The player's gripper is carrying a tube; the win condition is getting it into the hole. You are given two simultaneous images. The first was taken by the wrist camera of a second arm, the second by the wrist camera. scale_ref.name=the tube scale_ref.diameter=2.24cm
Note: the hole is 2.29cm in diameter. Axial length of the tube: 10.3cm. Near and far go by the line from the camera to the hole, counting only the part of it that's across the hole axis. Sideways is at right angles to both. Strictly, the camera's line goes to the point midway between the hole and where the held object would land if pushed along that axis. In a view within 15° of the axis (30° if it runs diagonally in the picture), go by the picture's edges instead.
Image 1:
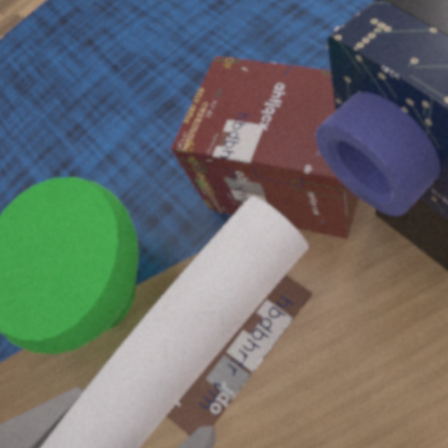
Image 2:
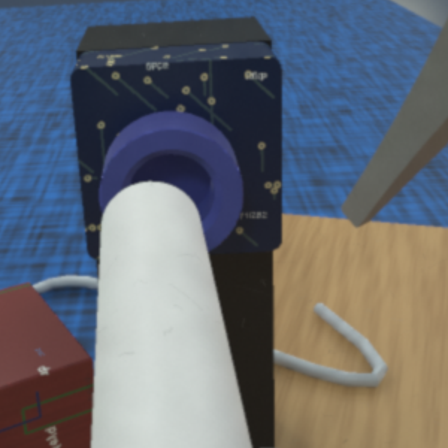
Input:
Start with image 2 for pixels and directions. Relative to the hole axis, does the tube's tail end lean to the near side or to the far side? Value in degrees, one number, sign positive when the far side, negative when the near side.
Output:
+1
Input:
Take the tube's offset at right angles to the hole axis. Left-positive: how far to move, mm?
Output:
-5 mm
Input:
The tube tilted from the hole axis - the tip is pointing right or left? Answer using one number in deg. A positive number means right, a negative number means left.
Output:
-3
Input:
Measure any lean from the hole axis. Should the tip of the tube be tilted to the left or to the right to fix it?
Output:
The tip should be tilted to the right.
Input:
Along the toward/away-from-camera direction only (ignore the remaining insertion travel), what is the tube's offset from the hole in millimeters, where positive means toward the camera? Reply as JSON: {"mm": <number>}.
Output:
{"mm": 5}
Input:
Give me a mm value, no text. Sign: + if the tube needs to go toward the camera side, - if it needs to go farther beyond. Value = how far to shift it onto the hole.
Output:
-5
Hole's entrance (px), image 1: (359, 172)
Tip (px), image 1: (278, 222)
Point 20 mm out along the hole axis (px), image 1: (315, 216)
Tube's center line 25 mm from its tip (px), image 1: (221, 287)
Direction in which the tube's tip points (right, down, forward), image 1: [0.62, -0.75, 0.23]
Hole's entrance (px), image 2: (171, 197)
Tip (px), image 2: (151, 227)
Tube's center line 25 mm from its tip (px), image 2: (155, 282)
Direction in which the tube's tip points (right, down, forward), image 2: [-0.06, -0.38, 0.92]
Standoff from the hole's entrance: 30 mm
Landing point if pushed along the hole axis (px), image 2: (152, 181)
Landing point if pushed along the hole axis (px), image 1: (347, 155)
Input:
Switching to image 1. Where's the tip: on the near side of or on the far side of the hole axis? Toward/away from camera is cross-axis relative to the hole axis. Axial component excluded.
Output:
Near side
